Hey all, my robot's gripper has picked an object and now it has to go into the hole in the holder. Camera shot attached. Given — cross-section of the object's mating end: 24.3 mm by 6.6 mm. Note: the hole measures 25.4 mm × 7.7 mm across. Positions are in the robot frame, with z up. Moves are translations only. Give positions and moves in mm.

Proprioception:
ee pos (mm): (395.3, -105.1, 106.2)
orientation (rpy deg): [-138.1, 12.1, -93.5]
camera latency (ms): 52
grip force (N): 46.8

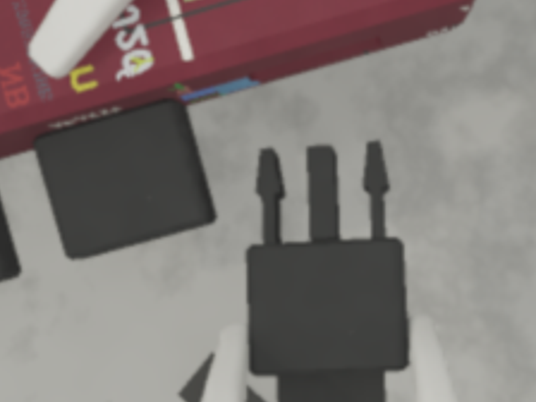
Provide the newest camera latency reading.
52 ms

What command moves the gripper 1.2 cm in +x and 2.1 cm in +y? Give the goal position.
(407.3, -84.1, 106.2)
